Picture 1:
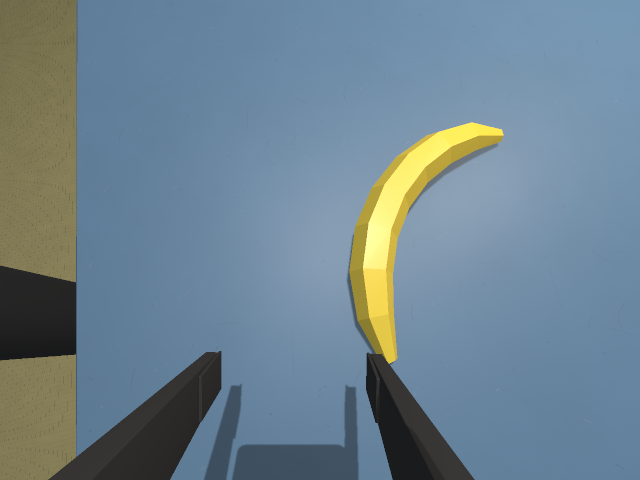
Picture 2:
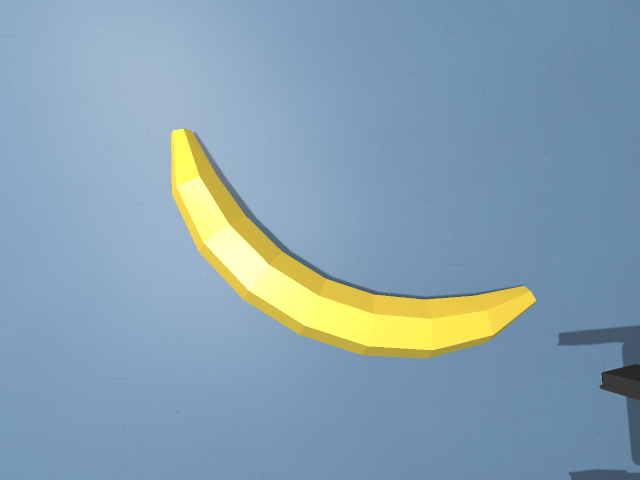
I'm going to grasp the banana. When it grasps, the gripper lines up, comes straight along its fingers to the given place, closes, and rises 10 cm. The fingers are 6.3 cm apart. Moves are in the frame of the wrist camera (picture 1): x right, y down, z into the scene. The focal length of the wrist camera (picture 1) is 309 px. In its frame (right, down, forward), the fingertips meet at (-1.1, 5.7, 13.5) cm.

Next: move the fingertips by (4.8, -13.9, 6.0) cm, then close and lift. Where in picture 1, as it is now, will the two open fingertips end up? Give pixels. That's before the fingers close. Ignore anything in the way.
(327, 108) and (427, 110)

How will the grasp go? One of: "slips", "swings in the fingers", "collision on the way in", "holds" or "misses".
misses
